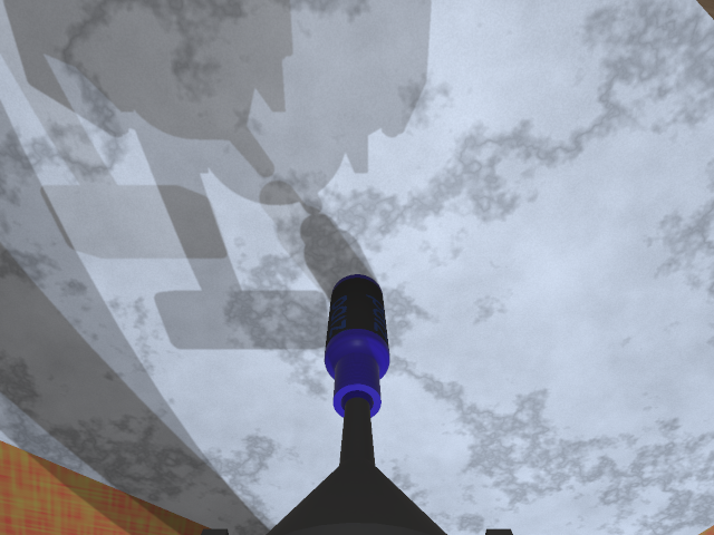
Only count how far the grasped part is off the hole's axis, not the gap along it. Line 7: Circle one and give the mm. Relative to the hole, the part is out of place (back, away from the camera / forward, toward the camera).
Forward, toward the camera, 7.3 mm
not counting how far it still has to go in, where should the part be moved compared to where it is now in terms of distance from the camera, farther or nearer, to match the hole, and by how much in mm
farther, 7.3 mm
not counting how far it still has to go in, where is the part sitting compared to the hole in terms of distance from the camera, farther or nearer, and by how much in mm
nearer, 7.3 mm
